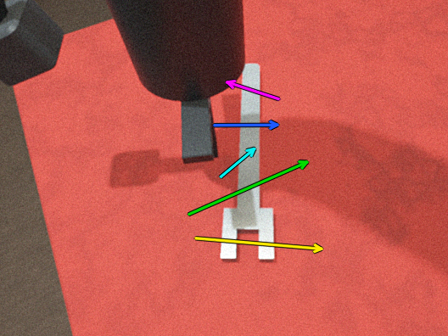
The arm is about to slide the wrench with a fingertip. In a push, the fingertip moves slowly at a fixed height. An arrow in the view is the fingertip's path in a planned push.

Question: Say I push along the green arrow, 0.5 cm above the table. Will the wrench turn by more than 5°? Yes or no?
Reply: Yes
